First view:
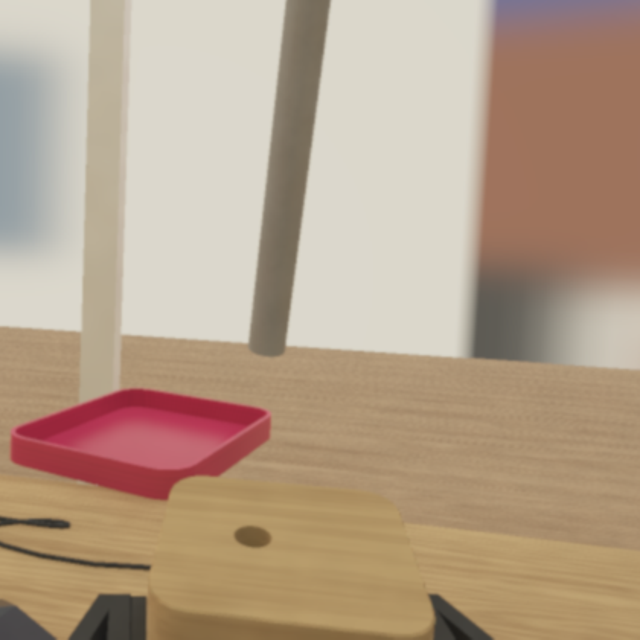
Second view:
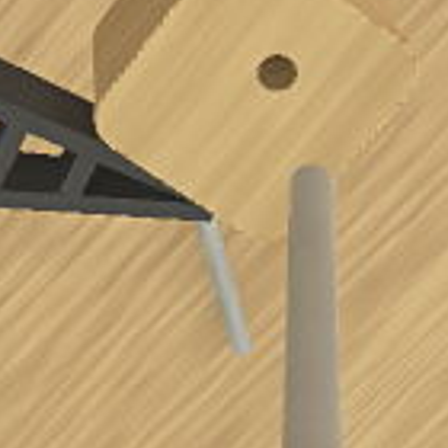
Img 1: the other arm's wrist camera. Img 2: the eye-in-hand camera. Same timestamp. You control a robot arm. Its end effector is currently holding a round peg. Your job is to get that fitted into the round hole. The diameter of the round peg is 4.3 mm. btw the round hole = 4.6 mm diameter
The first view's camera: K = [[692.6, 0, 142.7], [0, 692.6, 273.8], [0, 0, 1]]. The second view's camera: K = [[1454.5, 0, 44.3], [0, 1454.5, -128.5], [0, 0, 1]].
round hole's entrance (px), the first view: (252, 536)
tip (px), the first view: (266, 348)
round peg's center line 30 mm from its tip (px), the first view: (298, 80)
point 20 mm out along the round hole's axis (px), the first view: (259, 381)
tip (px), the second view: (311, 183)
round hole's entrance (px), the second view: (277, 73)
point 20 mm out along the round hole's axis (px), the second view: (303, 156)
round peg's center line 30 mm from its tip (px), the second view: (311, 357)
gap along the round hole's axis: 2.38 cm
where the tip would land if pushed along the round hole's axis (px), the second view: (279, 81)
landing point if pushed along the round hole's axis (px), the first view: (258, 532)

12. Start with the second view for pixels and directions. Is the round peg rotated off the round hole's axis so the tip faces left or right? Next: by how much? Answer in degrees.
right, 8 deg

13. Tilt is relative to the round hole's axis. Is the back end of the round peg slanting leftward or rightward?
It slants leftward.

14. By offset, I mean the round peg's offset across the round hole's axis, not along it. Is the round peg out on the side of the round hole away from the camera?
Yes

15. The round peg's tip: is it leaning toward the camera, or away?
away

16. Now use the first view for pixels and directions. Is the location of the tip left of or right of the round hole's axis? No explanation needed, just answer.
right
